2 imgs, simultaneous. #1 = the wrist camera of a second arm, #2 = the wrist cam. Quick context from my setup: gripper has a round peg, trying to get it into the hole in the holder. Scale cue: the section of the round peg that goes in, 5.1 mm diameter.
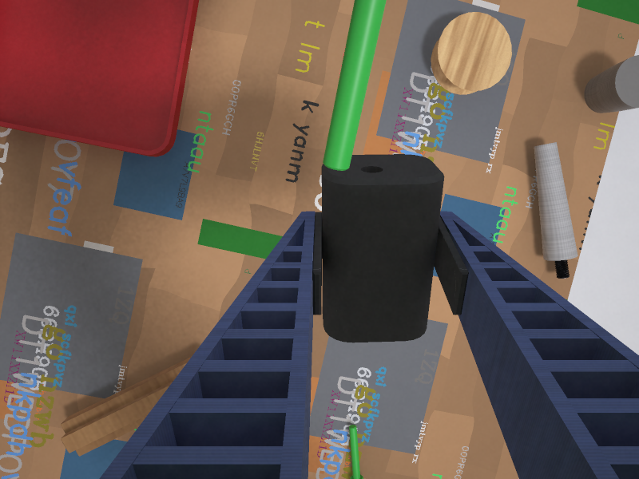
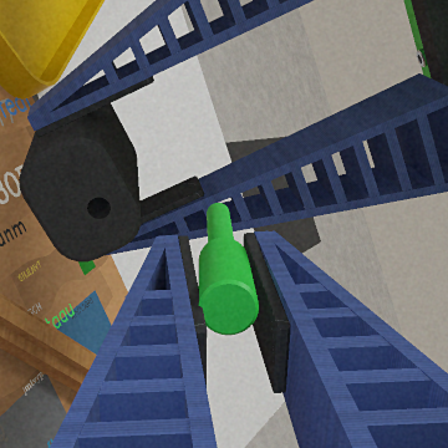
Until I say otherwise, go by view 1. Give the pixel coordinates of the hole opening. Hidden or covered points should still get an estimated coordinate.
[371, 169]
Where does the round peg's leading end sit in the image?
[335, 166]
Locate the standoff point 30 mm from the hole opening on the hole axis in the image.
[377, 34]
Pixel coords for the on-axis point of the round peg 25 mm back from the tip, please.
[365, 21]
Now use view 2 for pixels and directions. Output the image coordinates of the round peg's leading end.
[217, 213]
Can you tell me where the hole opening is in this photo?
[99, 208]
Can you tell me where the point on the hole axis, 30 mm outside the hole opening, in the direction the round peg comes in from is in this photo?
[95, 266]
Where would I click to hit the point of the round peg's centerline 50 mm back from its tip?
[226, 286]
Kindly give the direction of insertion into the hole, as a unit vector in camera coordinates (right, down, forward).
[-0.01, -0.47, 0.88]
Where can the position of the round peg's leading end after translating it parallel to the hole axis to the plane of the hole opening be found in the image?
[213, 199]
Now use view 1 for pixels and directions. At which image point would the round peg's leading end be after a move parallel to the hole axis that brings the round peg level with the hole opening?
[335, 207]
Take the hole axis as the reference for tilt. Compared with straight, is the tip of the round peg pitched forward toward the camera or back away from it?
The tip is pitched forward toward the camera.
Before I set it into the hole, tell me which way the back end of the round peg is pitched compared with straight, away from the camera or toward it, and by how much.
Away from the camera by 2.1°
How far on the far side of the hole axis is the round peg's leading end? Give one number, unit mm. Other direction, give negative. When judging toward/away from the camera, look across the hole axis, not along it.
-25.8
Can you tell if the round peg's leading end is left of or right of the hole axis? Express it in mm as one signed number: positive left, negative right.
7.7
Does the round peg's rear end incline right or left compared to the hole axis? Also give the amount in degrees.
right, 11.0°
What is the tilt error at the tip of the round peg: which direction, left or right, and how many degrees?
Left, 11.0°
